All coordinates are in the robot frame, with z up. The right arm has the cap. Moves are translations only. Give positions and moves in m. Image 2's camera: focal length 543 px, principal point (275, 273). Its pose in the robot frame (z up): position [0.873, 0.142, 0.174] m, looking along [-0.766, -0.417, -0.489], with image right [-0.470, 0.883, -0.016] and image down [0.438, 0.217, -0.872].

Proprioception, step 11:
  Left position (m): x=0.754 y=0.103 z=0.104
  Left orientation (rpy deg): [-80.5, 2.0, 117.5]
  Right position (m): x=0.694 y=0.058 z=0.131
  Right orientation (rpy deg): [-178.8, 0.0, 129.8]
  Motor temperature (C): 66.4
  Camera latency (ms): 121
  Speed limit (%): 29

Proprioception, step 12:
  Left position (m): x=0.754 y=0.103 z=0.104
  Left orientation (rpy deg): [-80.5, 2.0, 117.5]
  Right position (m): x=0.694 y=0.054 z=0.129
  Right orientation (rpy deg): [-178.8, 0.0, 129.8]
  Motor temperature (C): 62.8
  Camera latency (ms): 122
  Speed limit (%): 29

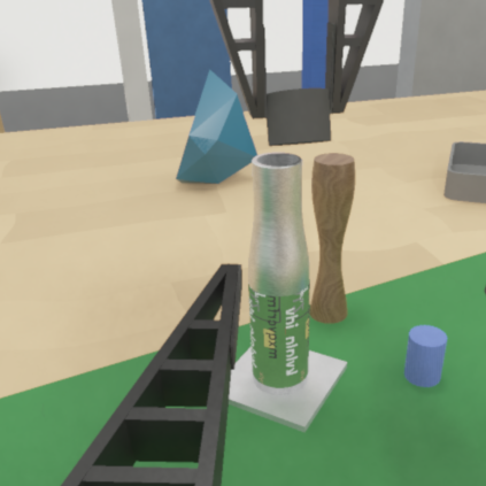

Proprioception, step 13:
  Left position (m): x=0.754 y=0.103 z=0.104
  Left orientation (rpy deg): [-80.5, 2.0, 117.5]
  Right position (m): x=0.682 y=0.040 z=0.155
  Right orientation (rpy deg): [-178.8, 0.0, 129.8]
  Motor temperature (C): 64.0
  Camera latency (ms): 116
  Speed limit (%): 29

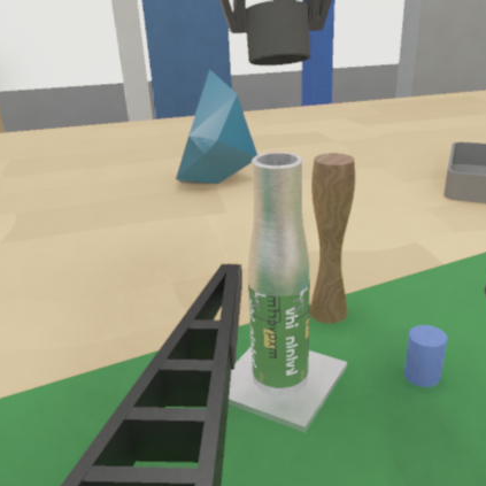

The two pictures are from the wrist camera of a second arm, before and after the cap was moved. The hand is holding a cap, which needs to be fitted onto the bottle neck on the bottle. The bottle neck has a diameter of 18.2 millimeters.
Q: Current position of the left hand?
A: x=0.754 y=0.103 z=0.104
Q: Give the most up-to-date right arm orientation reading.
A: [-178.8, 0.0, 129.8]
